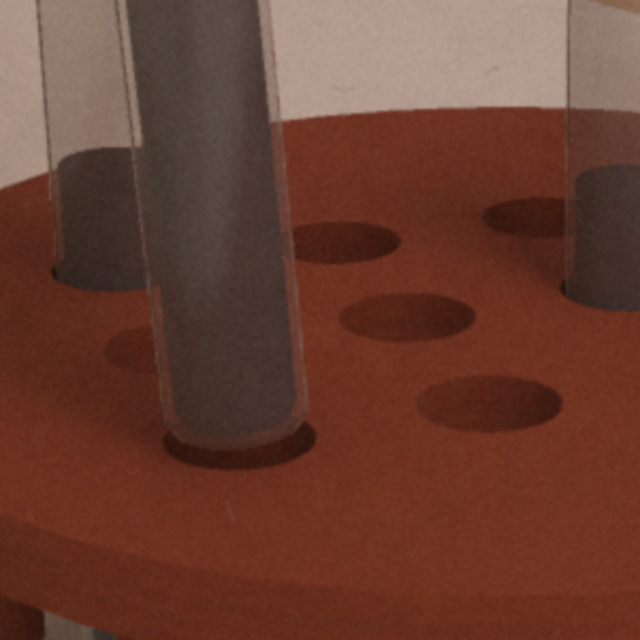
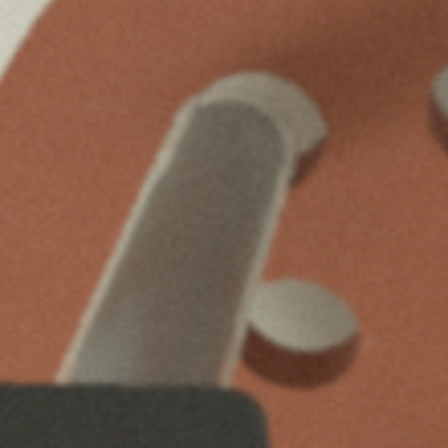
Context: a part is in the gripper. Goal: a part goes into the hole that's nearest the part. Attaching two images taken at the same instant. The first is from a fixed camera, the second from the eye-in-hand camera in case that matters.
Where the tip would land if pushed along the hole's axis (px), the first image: (238, 447)
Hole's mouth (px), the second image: (256, 135)
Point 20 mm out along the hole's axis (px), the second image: (219, 251)
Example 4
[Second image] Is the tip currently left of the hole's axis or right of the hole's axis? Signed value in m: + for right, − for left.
-0.0016
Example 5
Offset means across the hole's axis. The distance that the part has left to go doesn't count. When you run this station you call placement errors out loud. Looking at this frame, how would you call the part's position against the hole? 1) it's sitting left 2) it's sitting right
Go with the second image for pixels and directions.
1
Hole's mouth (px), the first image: (240, 439)
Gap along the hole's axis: 0.0020 m
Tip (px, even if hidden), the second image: (234, 142)
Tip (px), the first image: (237, 423)
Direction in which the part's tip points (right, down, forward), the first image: [0.05, 0.90, 0.44]
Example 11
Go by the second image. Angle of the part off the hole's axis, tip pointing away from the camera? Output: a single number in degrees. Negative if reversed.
+3
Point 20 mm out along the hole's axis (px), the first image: (228, 192)
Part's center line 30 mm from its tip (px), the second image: (171, 310)
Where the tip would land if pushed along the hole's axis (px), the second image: (237, 131)
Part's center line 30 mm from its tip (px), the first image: (196, 41)
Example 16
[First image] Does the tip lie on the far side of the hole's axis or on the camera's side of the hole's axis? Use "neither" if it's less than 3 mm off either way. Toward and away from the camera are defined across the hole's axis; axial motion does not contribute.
neither
